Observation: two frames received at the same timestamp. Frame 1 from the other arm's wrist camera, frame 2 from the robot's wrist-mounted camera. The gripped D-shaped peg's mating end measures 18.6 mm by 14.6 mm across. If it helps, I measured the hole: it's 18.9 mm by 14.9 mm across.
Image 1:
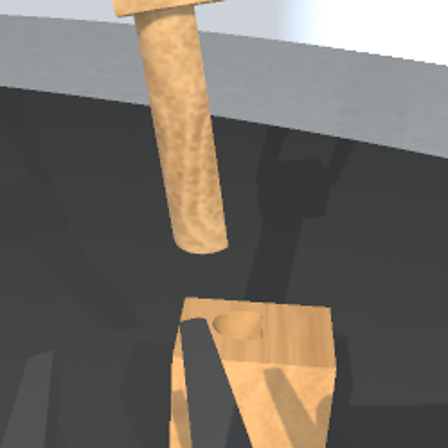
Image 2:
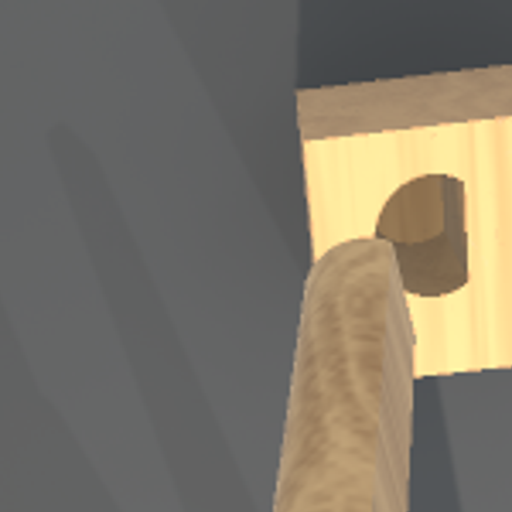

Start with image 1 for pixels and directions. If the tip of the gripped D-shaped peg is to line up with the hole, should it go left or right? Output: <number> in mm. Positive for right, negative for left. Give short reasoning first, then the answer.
Tip at (206, 235), hole at (243, 325)
Gap along the axis ≈ 28.0 mm
Pushed straight in, it lands at (203, 322)
Its miss has a component of 40.8 px left
Scale that way ≈ 3.34 px/mm
Offset = 40.8 / 3.34 = 12.2 mm
Answer: 12.2
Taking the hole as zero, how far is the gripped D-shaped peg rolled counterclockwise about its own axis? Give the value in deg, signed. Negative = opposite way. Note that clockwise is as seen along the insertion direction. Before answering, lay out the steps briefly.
Across its tip, its midline runs from (184, 239) to (229, 232)
Matched to the hole, that would run from (184, 237) to (229, 234)
So it's rolled about 10° counterclockwise
Answer: 10
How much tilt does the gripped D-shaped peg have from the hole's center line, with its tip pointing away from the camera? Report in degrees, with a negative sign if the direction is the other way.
15
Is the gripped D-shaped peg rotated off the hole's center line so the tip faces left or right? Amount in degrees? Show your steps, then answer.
Tip at (206, 235)
50 mm back along its center line: (182, 80)
If it were straight, that would be at (212, 63)
The difference has a component of 26.9 px left
At about 3.83 px/mm, that's 26.9 / 3.83 = 7.0 mm
Its tail end leans asin(7.0 / 50) = 8° that way, so its tip points right
Answer: 8° right
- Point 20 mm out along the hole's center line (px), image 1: (247, 263)
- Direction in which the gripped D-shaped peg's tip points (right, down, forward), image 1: [0.18, 0.72, 0.67]
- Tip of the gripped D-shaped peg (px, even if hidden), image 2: (368, 295)
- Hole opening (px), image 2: (433, 236)
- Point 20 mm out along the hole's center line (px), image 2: (446, 267)
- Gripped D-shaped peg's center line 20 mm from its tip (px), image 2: (361, 374)
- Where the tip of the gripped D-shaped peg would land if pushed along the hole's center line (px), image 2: (357, 249)
